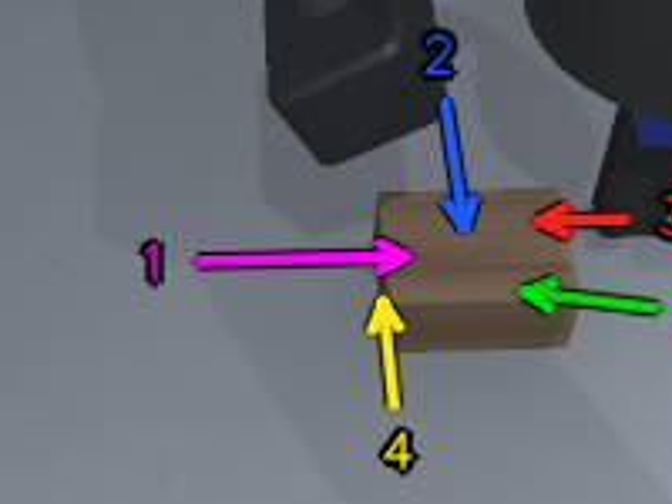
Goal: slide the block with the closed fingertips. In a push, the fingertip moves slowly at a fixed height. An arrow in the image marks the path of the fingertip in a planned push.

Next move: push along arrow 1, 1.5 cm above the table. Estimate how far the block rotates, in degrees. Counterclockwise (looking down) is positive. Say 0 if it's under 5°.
0
